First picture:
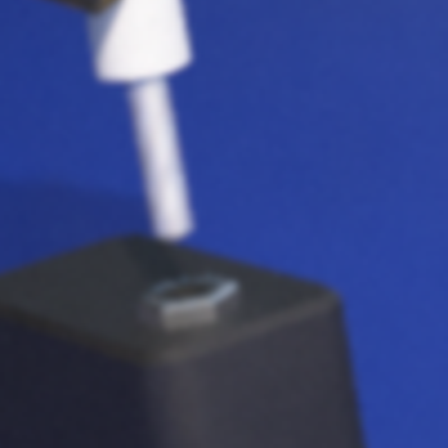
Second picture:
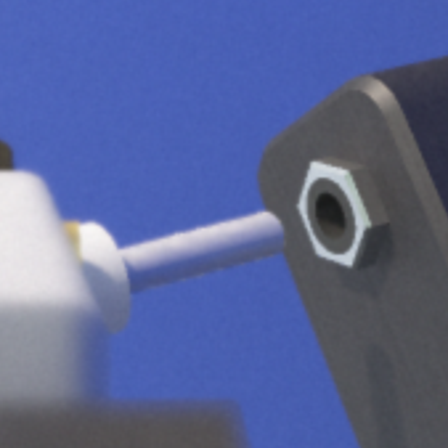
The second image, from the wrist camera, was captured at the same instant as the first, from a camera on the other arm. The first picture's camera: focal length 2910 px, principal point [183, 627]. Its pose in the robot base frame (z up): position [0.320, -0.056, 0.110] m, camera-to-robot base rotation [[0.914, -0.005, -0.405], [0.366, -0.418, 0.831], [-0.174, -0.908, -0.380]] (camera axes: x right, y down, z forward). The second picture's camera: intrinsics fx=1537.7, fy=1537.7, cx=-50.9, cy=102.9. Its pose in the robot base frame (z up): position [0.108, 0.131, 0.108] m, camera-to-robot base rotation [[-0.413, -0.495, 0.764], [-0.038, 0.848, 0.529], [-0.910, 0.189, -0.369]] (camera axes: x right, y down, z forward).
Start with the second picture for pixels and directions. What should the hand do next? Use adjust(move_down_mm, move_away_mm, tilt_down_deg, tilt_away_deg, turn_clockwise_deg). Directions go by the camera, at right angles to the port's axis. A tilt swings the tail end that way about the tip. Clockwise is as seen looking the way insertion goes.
adjust(-0.2, 0.2, 0, 0, 0)
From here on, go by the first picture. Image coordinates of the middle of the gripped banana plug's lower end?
[174, 235]
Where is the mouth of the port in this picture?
[186, 291]
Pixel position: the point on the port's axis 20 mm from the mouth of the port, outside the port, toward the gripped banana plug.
[152, 105]
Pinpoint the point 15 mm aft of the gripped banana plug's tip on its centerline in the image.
[148, 95]
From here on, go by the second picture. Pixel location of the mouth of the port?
[330, 216]
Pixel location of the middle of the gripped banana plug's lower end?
[276, 232]
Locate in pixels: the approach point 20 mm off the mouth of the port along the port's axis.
[142, 265]
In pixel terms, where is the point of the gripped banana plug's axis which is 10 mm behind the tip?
[181, 257]
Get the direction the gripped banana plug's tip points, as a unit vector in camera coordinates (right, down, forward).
[0.91, -0.19, 0.37]
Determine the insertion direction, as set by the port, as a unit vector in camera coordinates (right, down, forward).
[0.91, -0.19, 0.37]
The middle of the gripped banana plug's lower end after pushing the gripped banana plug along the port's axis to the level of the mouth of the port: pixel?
[332, 217]
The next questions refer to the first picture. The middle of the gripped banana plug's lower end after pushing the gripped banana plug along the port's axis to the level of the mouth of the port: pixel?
[184, 291]
